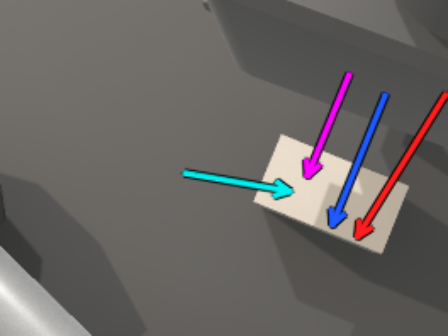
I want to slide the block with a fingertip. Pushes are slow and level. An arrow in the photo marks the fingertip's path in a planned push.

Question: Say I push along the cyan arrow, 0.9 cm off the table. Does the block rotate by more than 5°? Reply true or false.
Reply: false

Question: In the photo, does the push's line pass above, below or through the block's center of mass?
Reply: Through it

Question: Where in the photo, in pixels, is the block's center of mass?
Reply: (330, 197)
